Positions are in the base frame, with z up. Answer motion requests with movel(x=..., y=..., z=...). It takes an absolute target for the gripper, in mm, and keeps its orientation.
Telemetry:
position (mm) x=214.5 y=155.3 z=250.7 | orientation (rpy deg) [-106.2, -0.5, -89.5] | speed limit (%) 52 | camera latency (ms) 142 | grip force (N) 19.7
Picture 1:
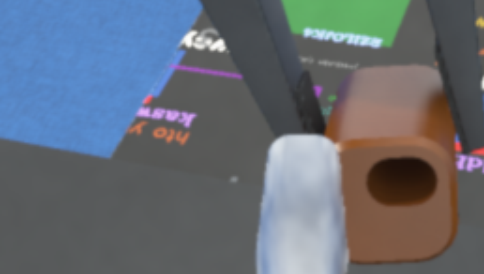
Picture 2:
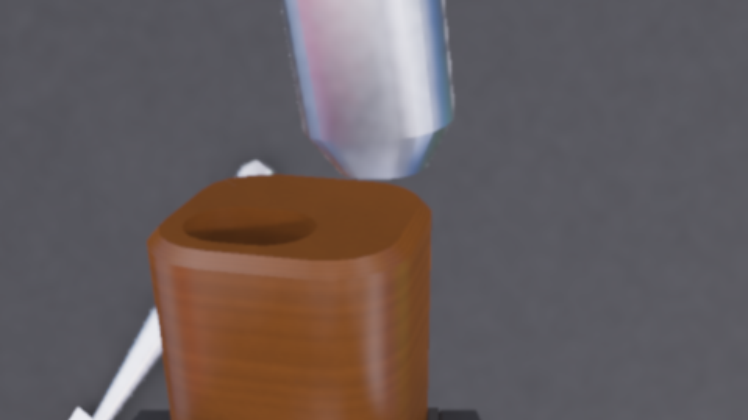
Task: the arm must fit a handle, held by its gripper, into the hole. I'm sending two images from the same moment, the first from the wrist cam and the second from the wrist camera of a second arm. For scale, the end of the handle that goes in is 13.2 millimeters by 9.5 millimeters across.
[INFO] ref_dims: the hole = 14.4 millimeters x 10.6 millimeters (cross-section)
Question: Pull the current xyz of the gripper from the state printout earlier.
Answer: x=214.5 y=155.3 z=250.7
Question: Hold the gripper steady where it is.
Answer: movel(x=214.5, y=155.3, z=250.7)
